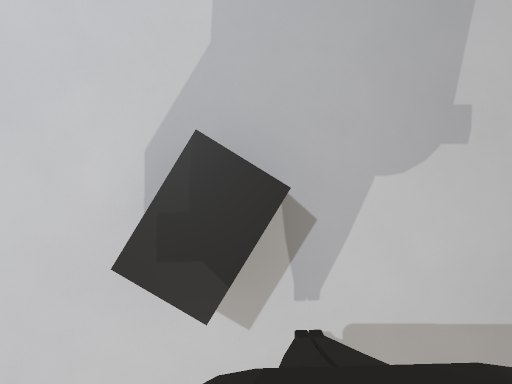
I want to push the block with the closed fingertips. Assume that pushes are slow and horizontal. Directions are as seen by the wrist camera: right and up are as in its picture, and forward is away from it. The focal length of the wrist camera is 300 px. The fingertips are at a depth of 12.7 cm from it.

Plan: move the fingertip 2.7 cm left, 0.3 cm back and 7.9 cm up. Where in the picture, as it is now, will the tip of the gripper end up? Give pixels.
(242, 156)

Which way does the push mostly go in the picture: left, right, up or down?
up

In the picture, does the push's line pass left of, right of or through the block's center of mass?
Right of it

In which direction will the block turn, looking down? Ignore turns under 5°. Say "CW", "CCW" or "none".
CCW
